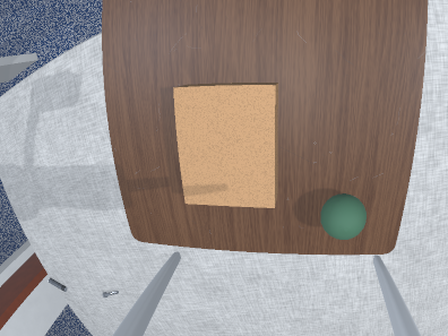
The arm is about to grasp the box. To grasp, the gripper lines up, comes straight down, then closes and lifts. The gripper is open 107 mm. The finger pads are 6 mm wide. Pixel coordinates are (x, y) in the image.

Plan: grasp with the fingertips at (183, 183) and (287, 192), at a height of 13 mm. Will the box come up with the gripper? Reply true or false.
true
